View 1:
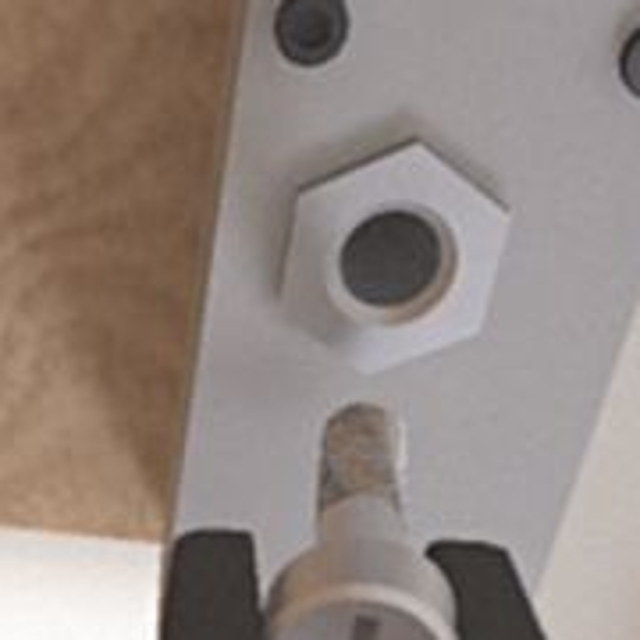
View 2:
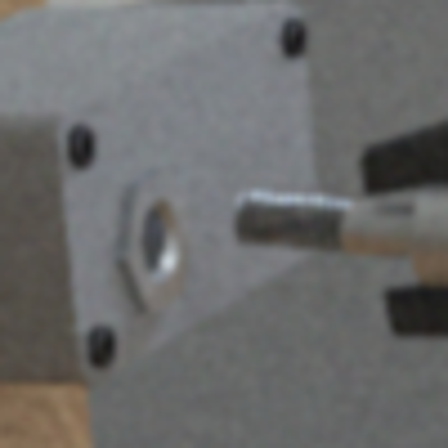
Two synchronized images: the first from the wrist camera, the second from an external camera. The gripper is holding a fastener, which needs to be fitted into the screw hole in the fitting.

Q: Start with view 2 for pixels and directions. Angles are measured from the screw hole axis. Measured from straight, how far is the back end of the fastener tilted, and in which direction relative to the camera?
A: 2°, away from the camera
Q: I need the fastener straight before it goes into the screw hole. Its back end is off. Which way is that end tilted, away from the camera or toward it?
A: Away from the camera.
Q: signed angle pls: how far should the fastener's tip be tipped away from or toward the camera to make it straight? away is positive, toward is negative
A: +2°
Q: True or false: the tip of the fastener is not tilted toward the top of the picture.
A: False
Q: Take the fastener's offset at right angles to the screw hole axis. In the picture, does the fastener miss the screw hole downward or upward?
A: It misses upward in the picture.
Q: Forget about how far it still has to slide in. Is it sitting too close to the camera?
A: No
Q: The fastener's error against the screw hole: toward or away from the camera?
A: Away
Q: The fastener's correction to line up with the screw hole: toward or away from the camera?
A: Toward
